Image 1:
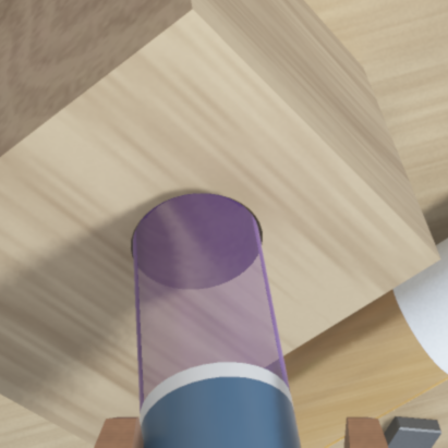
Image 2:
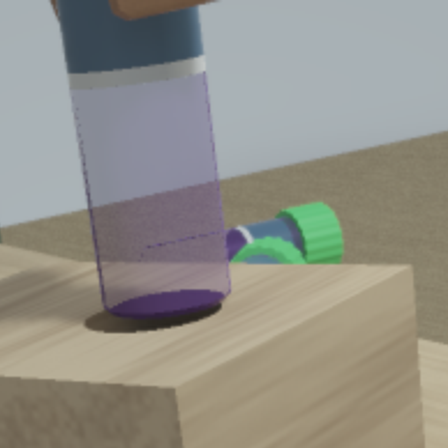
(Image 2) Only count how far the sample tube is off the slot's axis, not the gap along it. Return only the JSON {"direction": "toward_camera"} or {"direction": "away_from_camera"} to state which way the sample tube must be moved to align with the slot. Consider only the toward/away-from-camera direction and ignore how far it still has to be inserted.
{"direction": "toward_camera"}
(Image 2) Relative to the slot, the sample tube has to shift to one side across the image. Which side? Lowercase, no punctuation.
left
